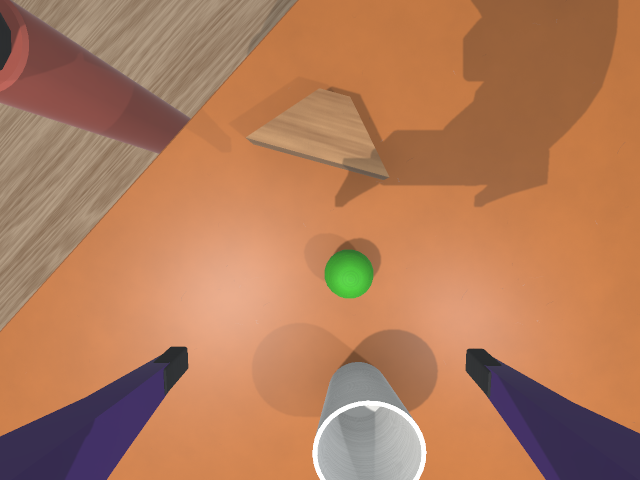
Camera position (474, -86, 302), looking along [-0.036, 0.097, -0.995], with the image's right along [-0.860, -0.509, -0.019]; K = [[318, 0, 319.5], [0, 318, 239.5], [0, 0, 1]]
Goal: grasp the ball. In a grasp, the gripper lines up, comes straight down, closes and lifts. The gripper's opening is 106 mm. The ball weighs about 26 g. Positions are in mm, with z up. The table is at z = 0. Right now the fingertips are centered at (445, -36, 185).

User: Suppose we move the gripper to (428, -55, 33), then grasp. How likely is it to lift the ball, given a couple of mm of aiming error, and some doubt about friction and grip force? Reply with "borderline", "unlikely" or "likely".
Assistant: borderline

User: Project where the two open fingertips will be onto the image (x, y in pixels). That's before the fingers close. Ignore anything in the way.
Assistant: (291, 265) and (415, 266)

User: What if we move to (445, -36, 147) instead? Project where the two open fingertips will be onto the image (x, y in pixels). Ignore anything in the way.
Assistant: (220, 322) and (432, 323)

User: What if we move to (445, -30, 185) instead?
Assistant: (181, 370) and (456, 372)
